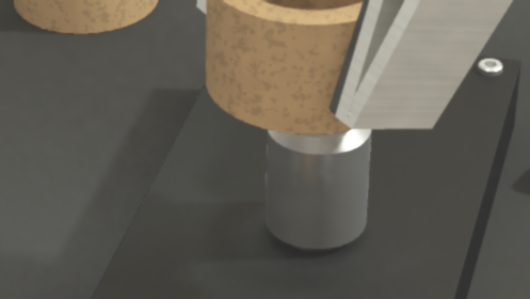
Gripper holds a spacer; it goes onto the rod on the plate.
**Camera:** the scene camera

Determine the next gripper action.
It's lined up and straight, so guide it straight on.
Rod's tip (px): [319, 116]
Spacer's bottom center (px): [306, 81]
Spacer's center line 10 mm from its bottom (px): [309, 28]
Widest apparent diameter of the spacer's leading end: 203 px
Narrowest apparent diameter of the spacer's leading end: 104 px
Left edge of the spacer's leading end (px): [205, 78]
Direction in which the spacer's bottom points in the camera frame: [0.04, 0.80, 0.60]
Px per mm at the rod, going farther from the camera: 3.1
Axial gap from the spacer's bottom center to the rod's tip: 0.8 cm
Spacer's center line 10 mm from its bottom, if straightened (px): [308, 28]
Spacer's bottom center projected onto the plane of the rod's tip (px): [305, 122]
